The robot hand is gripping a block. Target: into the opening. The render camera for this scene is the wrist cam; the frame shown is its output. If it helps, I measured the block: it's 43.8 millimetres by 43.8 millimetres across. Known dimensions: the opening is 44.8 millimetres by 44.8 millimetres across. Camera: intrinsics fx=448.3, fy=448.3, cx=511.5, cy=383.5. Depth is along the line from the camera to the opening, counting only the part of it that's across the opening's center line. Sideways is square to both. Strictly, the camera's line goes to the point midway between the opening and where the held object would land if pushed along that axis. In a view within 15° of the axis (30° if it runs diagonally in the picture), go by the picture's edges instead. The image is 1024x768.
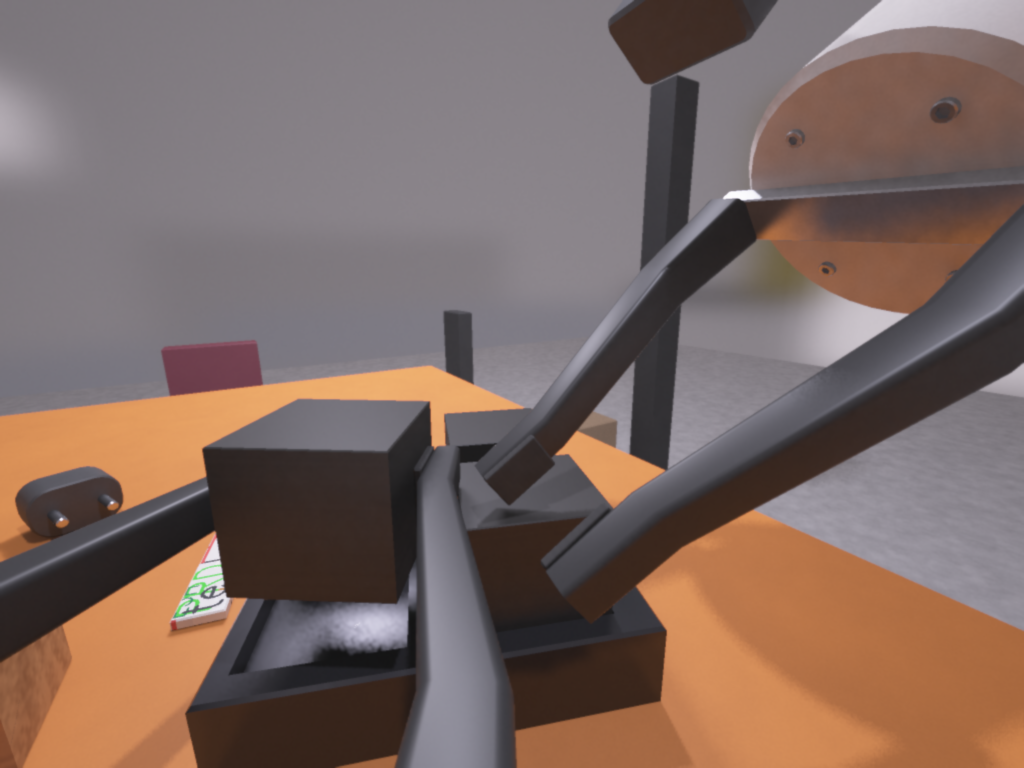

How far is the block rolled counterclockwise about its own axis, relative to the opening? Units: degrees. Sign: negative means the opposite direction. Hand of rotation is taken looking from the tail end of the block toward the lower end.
-14

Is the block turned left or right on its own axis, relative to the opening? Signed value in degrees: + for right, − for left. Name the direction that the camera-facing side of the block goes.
-14

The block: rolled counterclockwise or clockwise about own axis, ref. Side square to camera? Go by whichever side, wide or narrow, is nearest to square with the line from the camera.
clockwise

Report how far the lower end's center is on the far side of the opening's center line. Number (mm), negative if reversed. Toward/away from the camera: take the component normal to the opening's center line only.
-4.6

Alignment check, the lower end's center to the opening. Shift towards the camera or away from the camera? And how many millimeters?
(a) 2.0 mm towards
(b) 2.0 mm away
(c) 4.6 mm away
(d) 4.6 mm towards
c

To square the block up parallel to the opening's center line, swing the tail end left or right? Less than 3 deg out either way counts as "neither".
neither

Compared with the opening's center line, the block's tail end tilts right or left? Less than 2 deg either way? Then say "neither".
neither
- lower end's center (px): (346, 550)
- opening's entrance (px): (335, 602)
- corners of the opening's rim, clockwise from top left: (279, 566), (410, 551), (406, 646), (227, 675)
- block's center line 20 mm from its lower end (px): (340, 488)
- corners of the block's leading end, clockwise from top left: (309, 511), (434, 514), (397, 605), (226, 598)
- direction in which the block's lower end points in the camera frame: [-0.01, 0.97, 0.23]
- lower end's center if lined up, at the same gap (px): (328, 546)
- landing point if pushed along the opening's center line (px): (352, 607)
